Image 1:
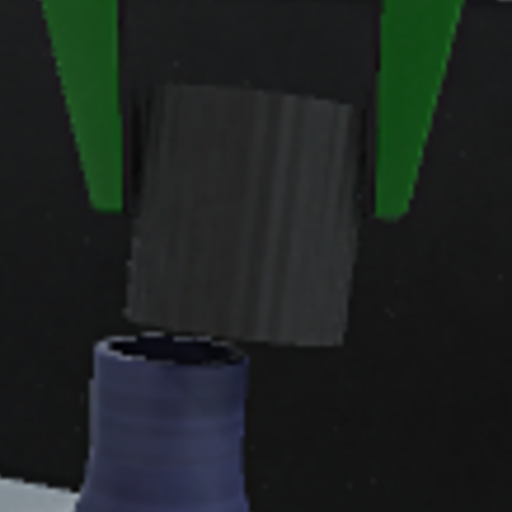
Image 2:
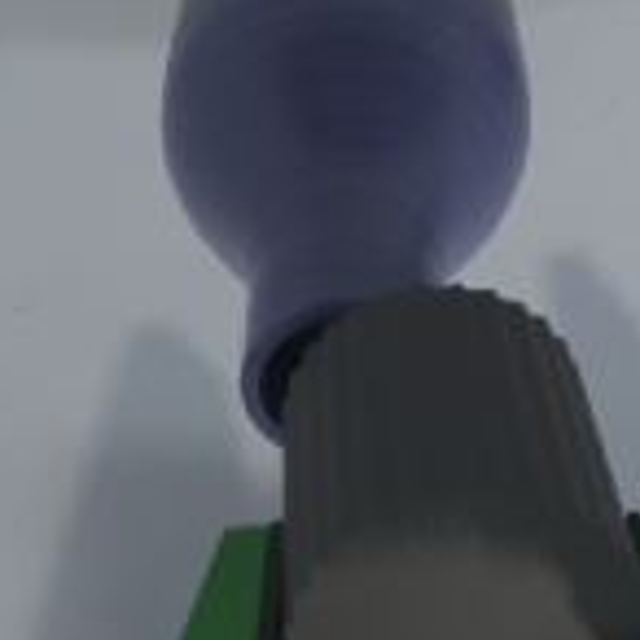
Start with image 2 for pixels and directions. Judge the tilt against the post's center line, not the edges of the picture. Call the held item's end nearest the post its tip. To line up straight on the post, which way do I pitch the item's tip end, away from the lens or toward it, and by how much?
Toward the lens, 6°
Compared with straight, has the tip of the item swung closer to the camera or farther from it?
farther
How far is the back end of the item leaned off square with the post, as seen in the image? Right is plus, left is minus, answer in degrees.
3°
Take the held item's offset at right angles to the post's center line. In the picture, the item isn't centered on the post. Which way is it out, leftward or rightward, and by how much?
Rightward, 6.4 mm
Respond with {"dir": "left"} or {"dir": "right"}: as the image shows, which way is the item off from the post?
{"dir": "right"}
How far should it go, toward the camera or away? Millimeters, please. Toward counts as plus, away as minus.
+0.7 mm
